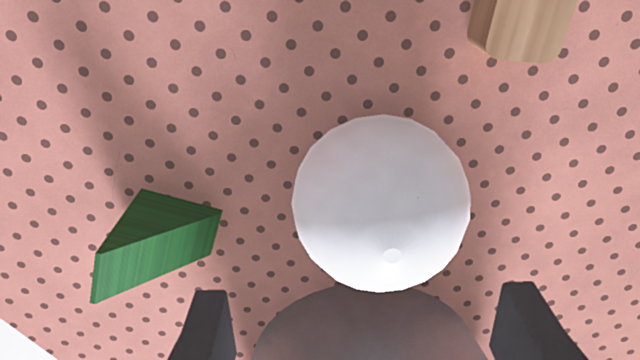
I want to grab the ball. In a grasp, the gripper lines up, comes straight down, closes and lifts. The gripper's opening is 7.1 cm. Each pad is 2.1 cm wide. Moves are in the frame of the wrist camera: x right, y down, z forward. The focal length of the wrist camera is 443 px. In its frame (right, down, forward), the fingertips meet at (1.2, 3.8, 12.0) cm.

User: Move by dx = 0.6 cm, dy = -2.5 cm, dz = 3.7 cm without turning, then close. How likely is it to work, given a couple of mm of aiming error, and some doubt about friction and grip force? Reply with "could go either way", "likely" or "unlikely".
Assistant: could go either way

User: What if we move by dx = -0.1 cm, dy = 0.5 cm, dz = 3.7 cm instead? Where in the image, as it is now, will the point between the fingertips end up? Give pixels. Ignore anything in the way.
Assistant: (349, 301)
